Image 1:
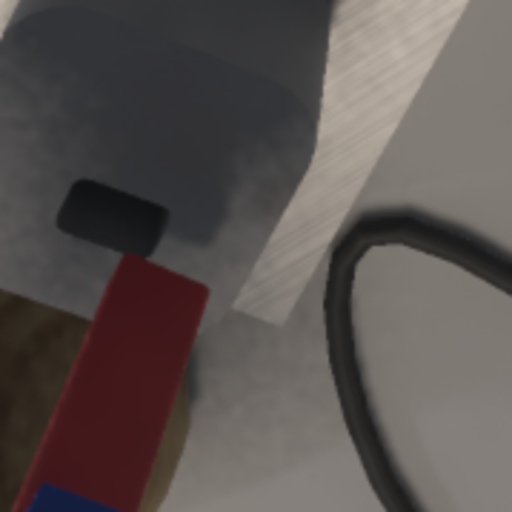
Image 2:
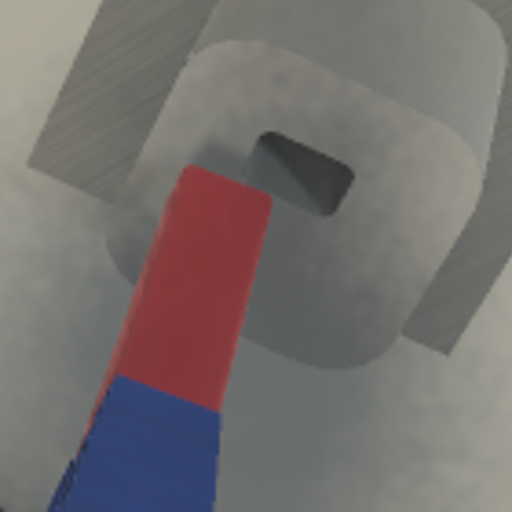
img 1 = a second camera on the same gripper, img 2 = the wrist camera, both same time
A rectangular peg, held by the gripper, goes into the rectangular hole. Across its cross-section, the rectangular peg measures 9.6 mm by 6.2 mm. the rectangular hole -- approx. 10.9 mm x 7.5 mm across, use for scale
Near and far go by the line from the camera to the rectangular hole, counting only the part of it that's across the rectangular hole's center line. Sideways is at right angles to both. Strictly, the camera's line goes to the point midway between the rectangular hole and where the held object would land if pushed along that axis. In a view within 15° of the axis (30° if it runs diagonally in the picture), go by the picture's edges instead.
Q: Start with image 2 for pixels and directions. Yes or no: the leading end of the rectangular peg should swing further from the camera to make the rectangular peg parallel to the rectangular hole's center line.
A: no
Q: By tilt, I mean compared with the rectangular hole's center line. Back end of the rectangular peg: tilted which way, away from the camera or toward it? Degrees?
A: Toward the camera, 2.5°
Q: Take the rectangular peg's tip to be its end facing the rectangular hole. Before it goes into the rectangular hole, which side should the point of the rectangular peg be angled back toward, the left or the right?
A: It should be angled back toward the right.
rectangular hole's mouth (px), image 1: [113, 219]
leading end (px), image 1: [157, 290]
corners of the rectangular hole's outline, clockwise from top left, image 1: [76, 174], [175, 210], [148, 263], [50, 228]
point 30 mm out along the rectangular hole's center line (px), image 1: [40, 455]
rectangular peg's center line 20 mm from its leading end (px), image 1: [95, 455]
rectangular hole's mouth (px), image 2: [297, 174]
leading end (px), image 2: [219, 203]
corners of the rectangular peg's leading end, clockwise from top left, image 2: [186, 162], [276, 197], [251, 243], [162, 209]
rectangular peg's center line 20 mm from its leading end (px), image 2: [171, 360]
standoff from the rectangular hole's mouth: 8 mm
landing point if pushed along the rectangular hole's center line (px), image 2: [241, 151]
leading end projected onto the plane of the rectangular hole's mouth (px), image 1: [171, 237]
